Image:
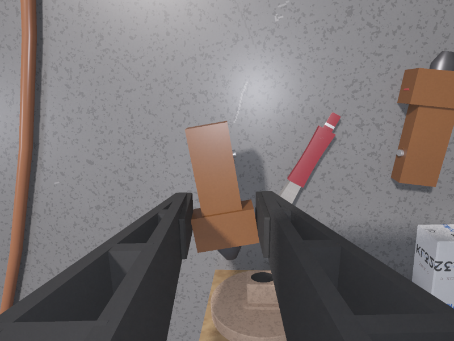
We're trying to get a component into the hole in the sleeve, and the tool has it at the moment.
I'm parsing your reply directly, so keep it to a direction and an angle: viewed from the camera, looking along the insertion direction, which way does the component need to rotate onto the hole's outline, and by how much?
clockwise 6°
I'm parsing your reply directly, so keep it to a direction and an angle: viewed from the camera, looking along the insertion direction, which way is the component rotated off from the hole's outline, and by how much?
counterclockwise 6°
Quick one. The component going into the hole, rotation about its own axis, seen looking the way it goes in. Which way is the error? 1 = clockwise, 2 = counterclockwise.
2
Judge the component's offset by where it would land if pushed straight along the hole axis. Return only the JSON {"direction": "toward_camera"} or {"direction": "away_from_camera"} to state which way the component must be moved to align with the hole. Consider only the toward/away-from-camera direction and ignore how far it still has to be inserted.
{"direction": "away_from_camera"}
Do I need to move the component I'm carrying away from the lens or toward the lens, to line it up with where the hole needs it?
I need to move it away from the lens.
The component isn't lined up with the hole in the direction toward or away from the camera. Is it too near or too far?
Too near
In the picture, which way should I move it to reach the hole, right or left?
right
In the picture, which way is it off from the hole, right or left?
left
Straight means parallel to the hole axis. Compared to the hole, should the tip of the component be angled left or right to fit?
Left.
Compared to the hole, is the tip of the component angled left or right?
Right.
